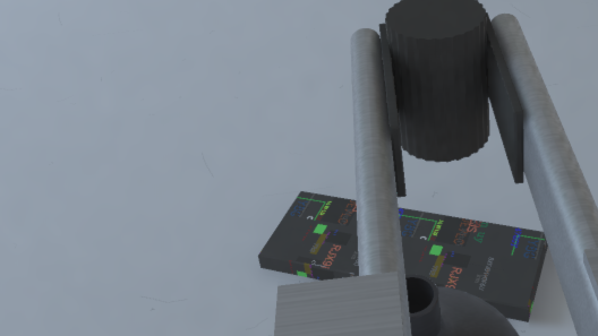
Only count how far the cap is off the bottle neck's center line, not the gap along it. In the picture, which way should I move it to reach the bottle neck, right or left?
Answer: left
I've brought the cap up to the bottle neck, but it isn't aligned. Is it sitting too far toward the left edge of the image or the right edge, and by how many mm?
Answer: The right edge, 12 mm
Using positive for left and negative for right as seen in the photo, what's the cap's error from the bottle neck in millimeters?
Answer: -12 mm
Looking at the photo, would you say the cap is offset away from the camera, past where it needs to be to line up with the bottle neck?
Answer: No
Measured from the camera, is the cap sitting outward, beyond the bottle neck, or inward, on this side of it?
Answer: Inward
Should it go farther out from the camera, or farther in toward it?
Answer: Farther out from the camera, 1 mm.
